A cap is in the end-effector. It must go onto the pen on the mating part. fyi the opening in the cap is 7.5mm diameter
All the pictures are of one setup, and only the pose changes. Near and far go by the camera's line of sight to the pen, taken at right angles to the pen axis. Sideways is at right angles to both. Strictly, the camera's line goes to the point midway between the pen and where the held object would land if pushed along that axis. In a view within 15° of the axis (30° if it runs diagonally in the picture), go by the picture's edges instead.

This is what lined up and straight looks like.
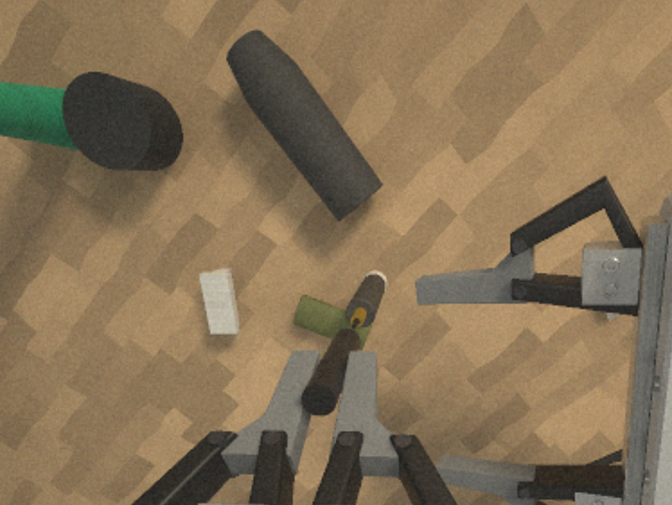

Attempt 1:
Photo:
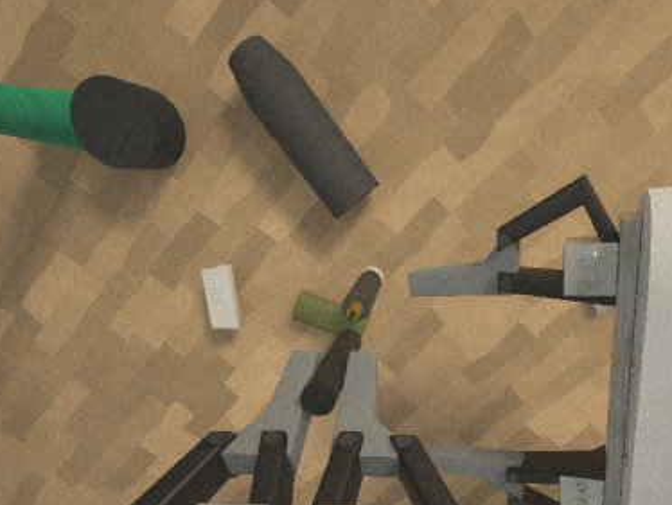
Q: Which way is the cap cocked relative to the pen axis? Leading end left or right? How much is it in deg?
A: Right, 1°

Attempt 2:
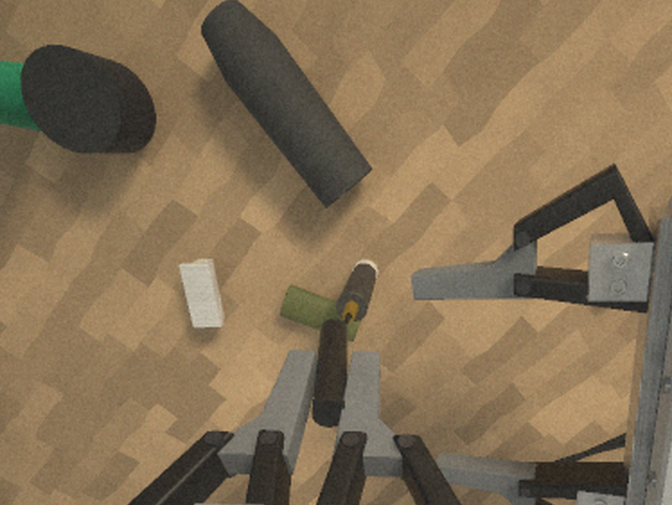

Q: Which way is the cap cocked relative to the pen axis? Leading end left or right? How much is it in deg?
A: Left, 10°

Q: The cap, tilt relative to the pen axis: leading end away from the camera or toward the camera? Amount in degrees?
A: Toward, 5°

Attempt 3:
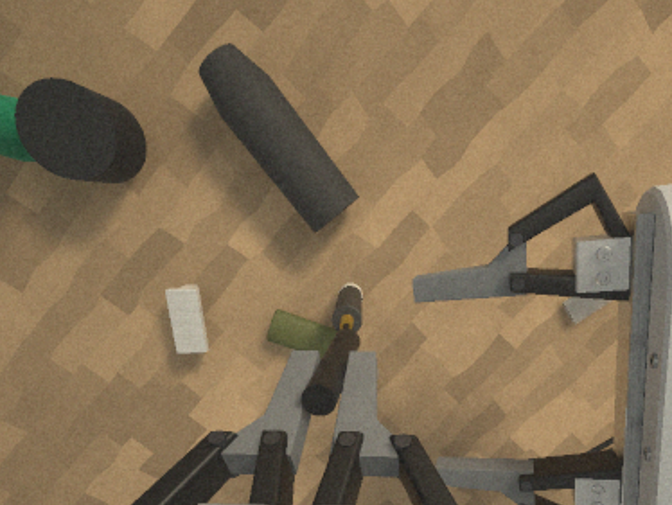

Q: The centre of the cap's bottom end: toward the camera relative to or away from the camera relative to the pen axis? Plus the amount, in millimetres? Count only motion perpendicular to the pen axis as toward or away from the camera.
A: 0 mm

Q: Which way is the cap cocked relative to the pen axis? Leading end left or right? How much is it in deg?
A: Right, 7°

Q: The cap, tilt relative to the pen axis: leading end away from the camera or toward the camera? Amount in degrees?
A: Toward, 5°

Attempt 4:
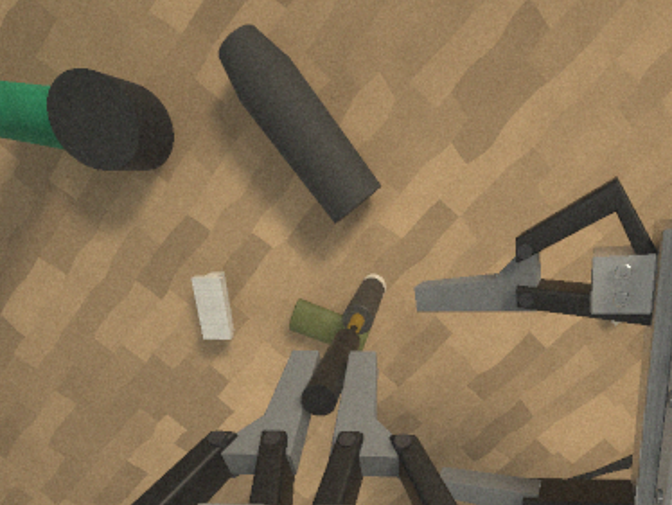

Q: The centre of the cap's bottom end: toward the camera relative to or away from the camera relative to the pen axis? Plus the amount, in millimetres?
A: 0 mm

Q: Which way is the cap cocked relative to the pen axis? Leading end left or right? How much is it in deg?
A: 0°

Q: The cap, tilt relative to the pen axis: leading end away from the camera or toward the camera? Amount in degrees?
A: 0°

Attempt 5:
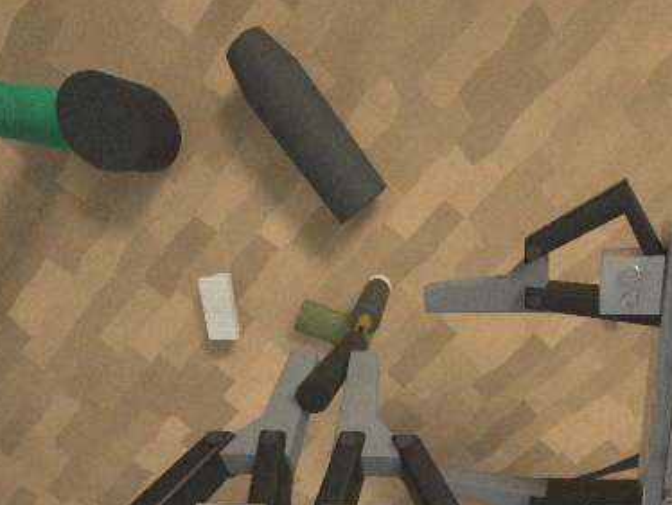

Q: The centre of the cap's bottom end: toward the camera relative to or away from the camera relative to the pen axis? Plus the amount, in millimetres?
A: 0 mm

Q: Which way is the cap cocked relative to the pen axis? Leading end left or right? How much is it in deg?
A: Right, 6°

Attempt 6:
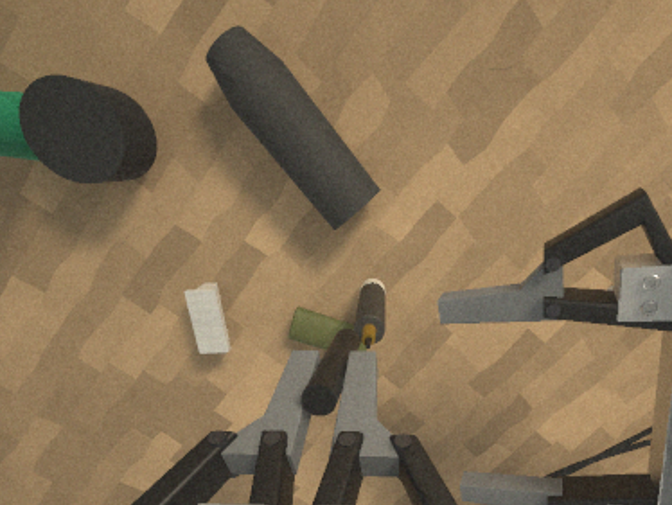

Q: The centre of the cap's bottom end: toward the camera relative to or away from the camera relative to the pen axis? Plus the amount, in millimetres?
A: Toward, 3 mm

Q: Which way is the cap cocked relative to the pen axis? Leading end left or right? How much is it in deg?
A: Right, 5°

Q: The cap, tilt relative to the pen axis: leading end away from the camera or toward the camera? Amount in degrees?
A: Away, 1°

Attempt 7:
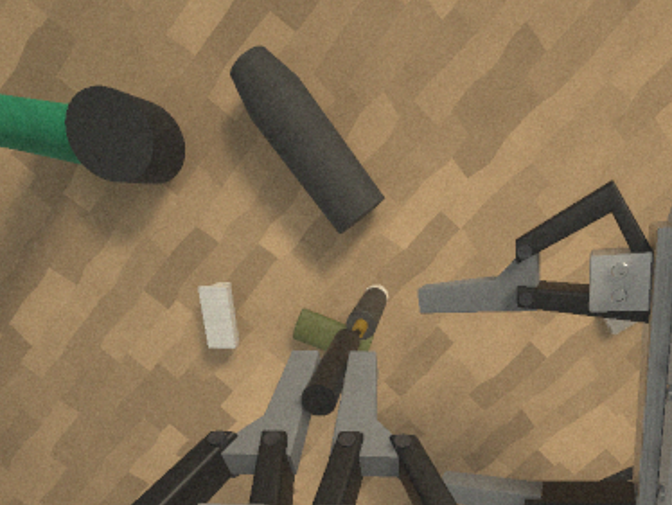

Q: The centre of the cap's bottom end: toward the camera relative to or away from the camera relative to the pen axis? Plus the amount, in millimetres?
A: Toward, 1 mm

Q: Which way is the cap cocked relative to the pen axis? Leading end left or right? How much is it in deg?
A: Left, 1°

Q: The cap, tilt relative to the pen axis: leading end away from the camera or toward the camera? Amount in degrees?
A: Toward, 2°
